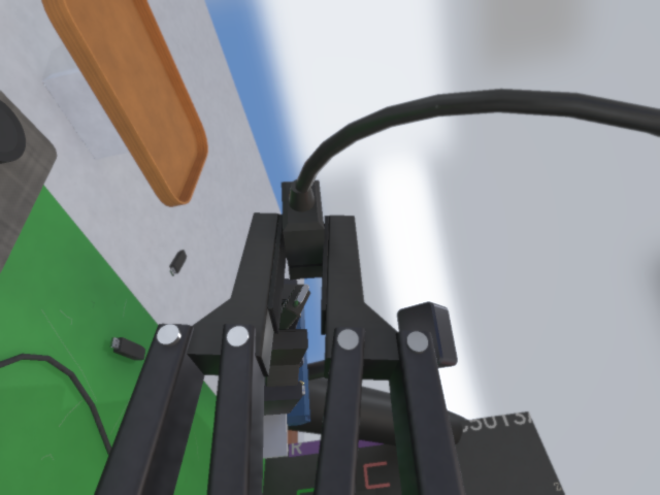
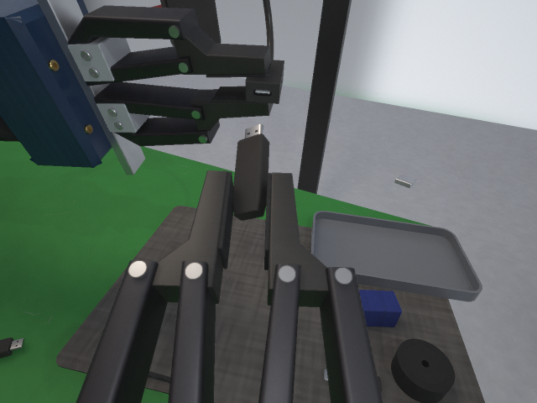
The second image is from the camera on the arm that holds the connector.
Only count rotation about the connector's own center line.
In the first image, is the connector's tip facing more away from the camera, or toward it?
toward
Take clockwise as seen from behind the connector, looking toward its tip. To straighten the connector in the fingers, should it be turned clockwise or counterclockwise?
clockwise
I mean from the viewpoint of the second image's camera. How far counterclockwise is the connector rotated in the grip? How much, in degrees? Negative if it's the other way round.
28
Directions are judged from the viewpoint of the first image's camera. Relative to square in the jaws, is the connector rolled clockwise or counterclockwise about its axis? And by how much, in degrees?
clockwise, 28°
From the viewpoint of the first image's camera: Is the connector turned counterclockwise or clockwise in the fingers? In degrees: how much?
clockwise, 28°
